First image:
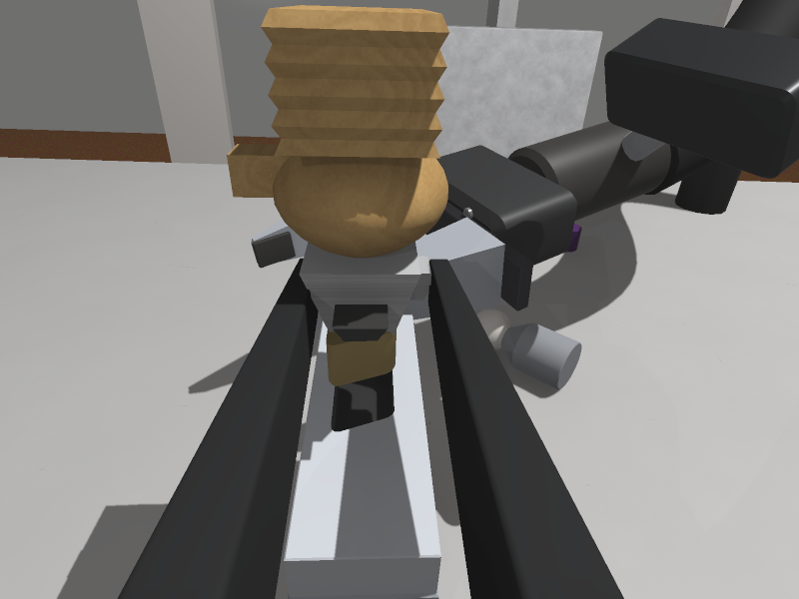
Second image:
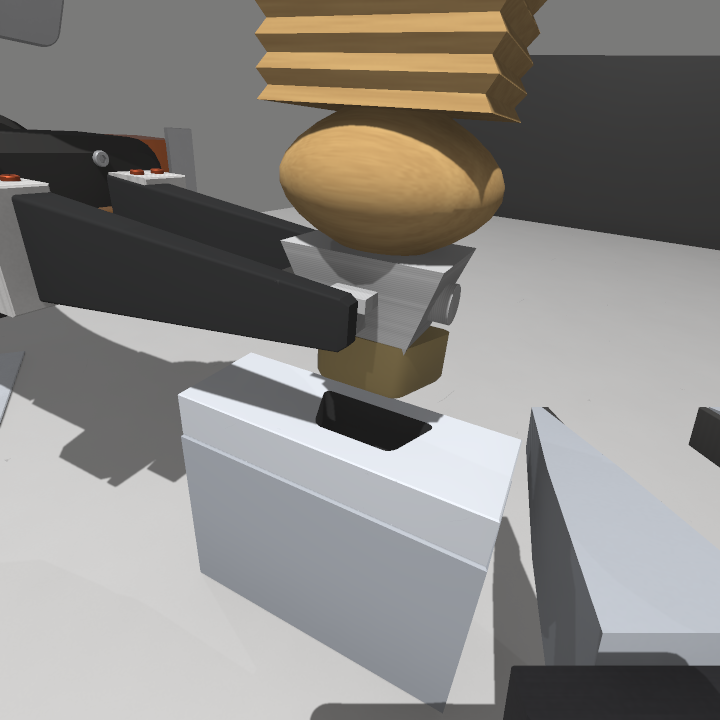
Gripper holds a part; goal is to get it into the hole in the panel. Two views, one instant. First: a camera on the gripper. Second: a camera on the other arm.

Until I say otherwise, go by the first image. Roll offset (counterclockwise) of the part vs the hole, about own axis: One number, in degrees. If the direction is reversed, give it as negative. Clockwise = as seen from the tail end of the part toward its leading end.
0

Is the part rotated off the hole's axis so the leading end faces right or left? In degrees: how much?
0 deg

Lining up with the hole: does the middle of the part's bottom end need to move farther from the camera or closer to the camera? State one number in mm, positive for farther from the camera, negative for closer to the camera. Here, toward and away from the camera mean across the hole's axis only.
0.0
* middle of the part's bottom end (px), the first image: [363, 347]
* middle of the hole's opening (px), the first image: [364, 388]
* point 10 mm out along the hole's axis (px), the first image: [363, 361]
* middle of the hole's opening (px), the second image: [365, 421]
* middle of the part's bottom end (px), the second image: [369, 373]
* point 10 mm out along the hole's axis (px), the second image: [368, 390]
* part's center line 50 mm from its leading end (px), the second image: [390, 160]
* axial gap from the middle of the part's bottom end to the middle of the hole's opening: 15.0 mm
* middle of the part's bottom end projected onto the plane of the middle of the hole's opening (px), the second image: [365, 421]
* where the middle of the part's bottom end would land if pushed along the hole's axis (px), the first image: [364, 388]
